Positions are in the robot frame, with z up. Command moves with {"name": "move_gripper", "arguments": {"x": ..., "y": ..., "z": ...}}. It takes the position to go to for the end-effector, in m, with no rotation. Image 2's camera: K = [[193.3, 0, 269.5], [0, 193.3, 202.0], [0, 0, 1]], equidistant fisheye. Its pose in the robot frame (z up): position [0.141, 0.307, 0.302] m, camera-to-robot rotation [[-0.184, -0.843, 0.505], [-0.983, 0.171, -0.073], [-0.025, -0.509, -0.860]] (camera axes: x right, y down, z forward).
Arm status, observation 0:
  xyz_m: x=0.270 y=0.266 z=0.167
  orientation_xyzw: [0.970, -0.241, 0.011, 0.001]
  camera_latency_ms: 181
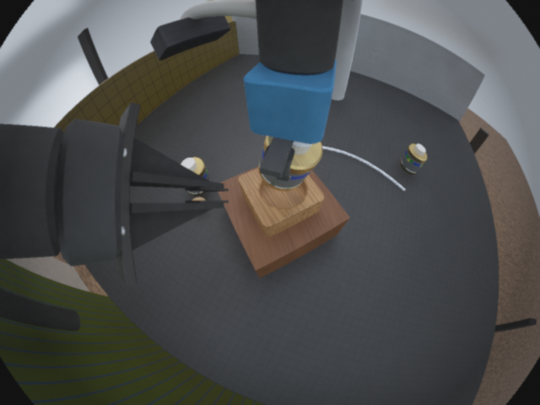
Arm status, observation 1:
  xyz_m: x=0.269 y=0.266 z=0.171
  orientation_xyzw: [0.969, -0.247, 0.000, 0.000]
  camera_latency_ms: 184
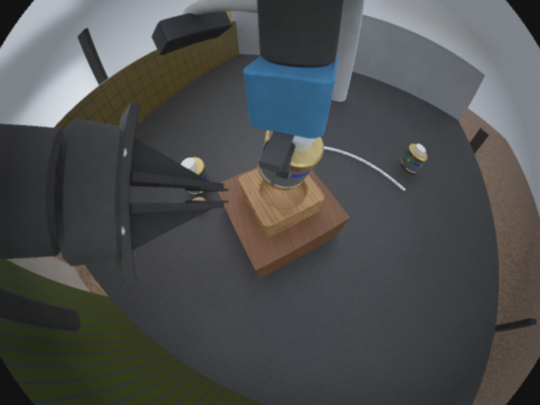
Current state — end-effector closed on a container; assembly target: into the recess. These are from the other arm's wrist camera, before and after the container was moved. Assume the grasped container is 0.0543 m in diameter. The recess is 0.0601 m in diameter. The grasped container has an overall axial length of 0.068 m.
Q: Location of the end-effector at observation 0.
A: x=0.270 y=0.266 z=0.167
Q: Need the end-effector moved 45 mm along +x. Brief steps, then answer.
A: Now at x=0.269 y=0.266 z=0.171
Move by x=0.045 y=0.000 z=0.000
x: 0.269 + 0.045 = 0.314
y: 0.266 + 0.000 = 0.266
z: 0.171 + 0.000 = 0.171
So: {"name": "move_gripper", "arguments": {"x": 0.314, "y": 0.266, "z": 0.171}}
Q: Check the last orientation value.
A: [0.969, -0.247, 0.000, 0.000]
